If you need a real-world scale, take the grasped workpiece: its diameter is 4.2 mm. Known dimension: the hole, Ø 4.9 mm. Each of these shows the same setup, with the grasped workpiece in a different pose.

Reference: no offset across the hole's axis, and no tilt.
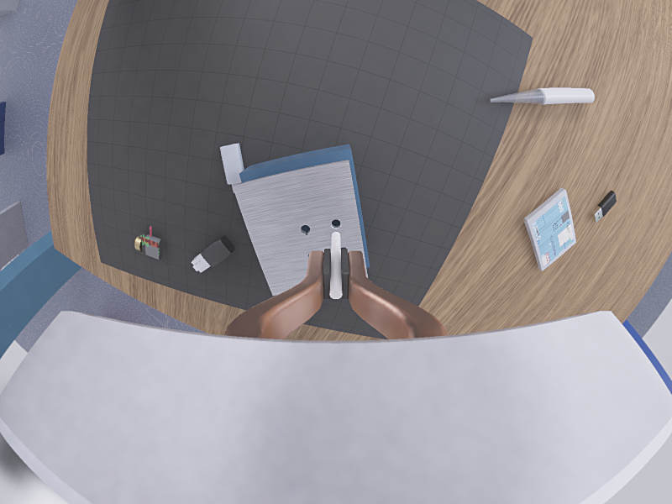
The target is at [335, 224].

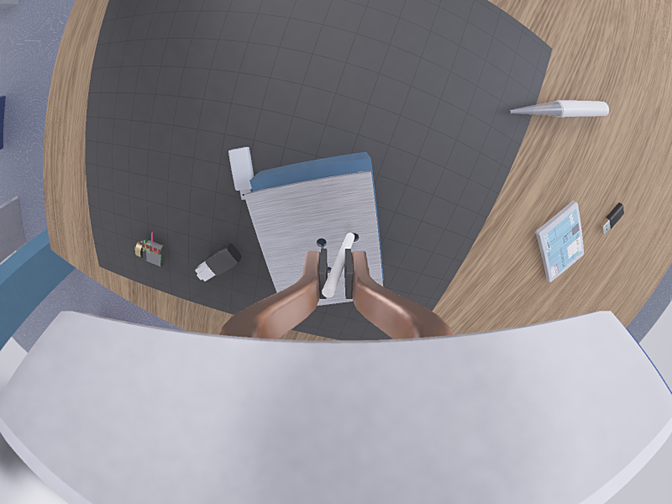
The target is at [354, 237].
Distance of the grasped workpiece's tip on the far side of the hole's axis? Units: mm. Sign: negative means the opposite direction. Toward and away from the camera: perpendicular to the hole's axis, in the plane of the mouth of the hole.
-3.0
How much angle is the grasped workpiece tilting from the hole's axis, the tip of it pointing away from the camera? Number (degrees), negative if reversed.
2.6
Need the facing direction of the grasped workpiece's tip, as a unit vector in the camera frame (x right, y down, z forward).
[0.22, -0.48, 0.85]

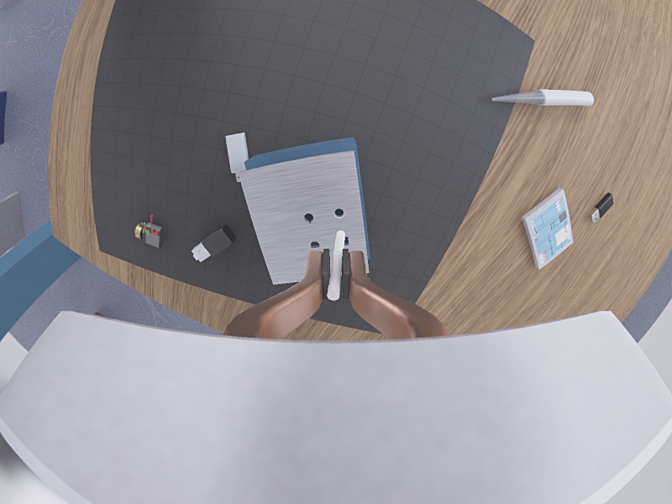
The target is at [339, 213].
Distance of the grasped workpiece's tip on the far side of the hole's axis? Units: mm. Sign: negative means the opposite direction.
3.7
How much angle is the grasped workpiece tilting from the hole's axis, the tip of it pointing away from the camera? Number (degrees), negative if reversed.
-1.5
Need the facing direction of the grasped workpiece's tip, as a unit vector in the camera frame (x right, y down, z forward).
[0.07, -0.53, 0.85]

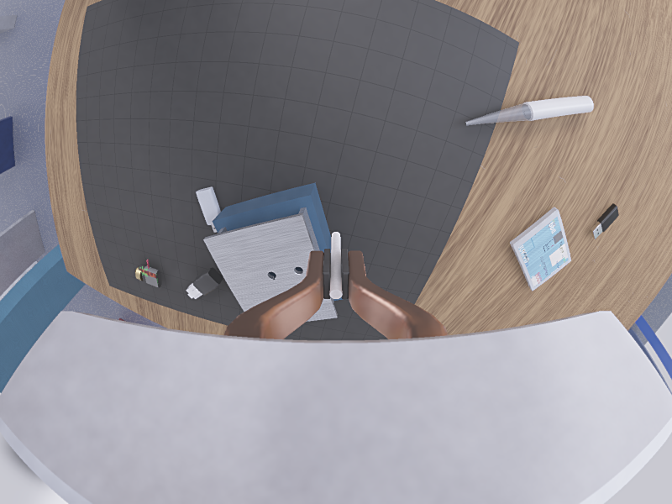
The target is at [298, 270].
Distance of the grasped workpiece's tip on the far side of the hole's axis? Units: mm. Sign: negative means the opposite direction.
-29.4
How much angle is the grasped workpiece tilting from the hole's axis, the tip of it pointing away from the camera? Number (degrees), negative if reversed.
3.0
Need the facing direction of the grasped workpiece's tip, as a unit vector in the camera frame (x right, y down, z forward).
[0.00, -0.51, 0.86]

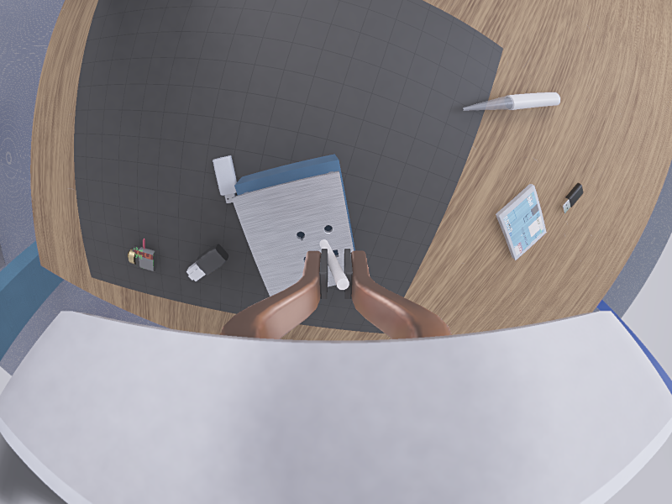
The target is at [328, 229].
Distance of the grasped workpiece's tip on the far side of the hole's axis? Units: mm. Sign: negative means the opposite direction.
-5.1
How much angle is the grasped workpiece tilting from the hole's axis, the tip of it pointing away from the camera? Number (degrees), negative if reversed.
9.6
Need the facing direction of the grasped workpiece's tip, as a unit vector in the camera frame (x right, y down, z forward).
[-0.19, -0.34, 0.92]

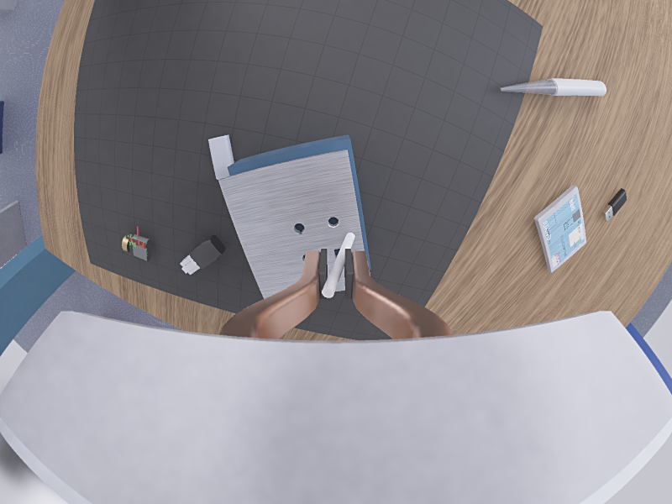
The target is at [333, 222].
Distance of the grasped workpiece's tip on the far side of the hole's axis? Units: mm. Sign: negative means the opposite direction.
7.6
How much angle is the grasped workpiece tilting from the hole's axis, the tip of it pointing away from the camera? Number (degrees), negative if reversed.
1.3
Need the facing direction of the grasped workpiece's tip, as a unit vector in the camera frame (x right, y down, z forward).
[0.22, -0.49, 0.85]

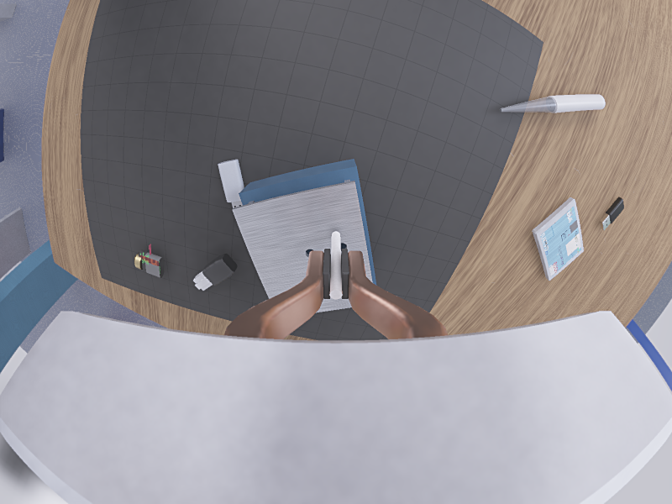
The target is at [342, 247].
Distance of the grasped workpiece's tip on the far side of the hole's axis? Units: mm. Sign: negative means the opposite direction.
-8.0
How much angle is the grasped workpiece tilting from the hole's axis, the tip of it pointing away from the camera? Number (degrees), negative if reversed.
0.0
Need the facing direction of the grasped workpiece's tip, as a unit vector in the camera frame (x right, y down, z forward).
[0.00, -0.51, 0.86]

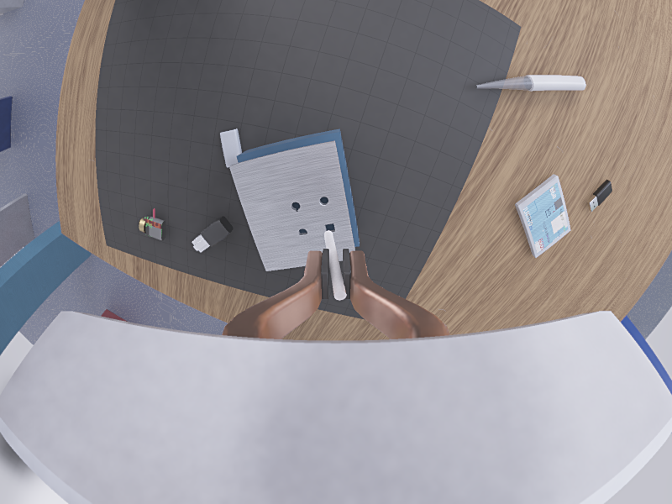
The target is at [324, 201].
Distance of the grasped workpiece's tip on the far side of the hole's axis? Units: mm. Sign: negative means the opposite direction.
6.2
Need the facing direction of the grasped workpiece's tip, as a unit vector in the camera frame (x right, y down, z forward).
[-0.12, -0.53, 0.84]
